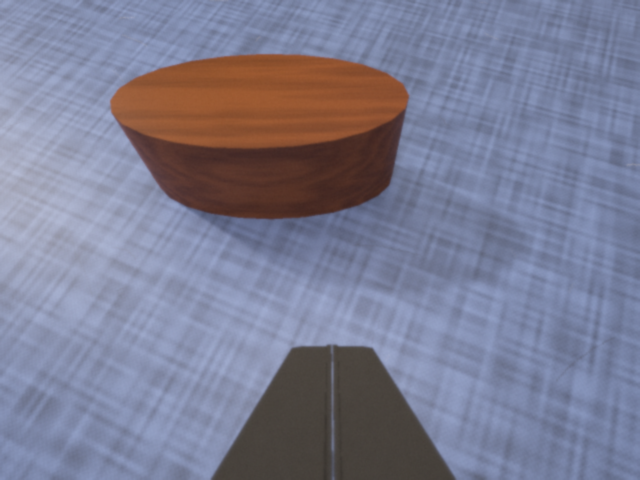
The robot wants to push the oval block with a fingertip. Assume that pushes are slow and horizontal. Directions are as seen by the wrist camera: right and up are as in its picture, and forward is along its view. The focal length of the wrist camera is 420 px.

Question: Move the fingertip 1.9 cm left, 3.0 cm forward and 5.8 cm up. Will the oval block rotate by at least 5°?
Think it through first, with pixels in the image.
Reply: The push goes from [332, 354] to [263, 121].
In the image, it goes mostly up.
The center of mass is at [267, 141]. Projected to the push's height, it's at [261, 112].
The push's line passes through the center of mass.
Pushing up, through the center of mass, slides it with almost no turn.
Answer: No

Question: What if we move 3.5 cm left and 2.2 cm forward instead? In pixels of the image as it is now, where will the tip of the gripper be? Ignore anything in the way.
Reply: [196, 332]
